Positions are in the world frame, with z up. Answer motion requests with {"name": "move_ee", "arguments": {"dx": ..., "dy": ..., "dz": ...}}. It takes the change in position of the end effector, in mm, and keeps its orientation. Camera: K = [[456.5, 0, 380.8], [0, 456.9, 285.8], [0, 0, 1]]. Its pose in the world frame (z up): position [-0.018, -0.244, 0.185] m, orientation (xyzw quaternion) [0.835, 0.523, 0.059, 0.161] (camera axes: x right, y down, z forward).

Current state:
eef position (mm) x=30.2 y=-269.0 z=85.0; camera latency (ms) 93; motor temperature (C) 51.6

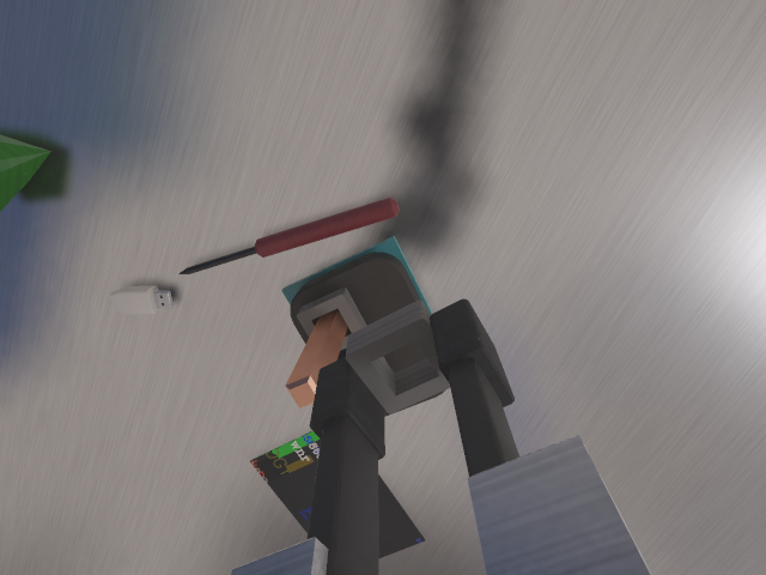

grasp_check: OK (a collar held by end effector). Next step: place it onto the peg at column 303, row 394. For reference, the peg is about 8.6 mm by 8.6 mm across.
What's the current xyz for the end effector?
x=30.2 y=-269.0 z=85.0

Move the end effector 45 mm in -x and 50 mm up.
{"name": "move_ee", "arguments": {"dx": -45.0, "dy": 0.0, "dz": 50.0}}

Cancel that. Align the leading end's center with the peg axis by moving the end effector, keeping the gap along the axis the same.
{"name": "move_ee", "arguments": {"dx": 6.4, "dy": -36.0, "dz": 0.0}}
